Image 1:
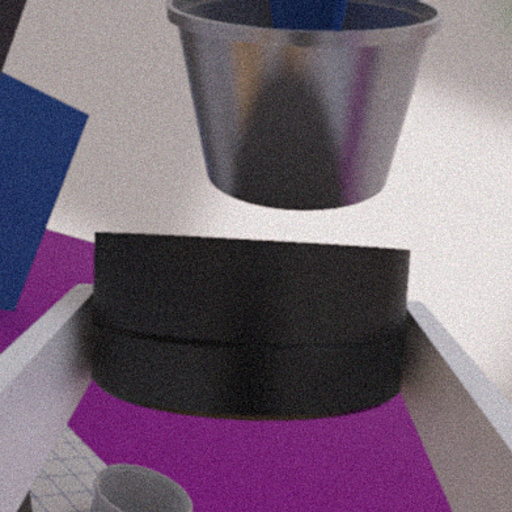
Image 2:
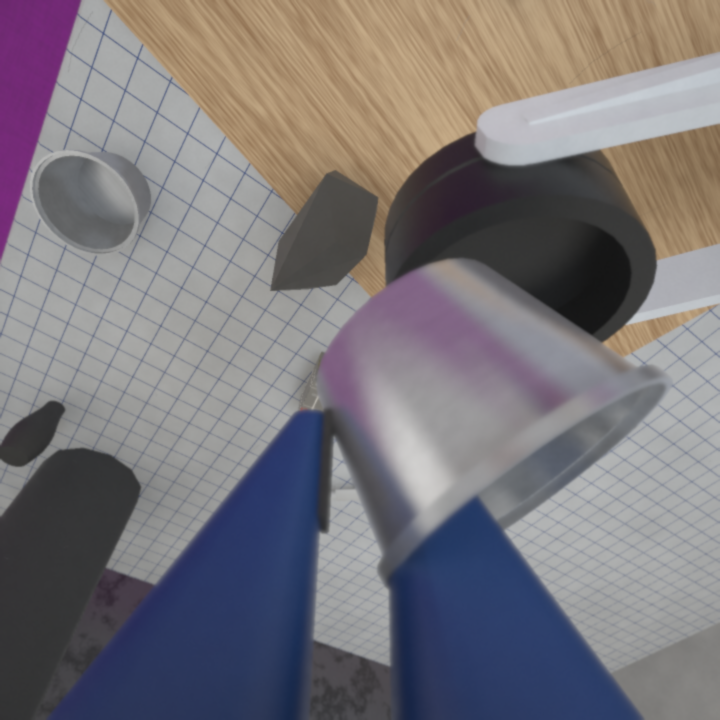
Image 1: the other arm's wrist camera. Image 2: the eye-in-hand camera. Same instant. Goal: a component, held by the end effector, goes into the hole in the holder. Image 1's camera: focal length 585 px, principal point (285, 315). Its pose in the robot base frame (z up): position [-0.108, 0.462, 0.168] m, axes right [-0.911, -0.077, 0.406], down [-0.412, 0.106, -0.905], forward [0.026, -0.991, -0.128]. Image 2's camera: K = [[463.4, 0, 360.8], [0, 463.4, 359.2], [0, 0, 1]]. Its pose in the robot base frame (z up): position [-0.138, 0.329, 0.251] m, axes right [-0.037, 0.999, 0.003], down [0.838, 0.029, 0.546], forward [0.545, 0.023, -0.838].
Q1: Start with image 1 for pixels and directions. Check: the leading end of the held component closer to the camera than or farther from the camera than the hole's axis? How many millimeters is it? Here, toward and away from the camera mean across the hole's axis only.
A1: farther, 22.2 mm
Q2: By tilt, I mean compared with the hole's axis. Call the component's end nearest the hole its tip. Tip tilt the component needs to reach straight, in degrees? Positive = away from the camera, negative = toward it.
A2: -30°
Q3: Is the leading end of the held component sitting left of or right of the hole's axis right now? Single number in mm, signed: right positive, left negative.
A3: +7.2
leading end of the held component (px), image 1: (297, 170)
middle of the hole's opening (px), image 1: (255, 241)
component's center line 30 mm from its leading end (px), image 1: (304, 8)
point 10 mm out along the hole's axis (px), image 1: (258, 182)
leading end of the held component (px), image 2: (410, 346)
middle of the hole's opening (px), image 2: (513, 306)
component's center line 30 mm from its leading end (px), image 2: (524, 488)
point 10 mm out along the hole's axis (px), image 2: (523, 344)
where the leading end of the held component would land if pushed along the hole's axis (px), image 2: (406, 284)
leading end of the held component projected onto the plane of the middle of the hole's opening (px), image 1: (293, 244)
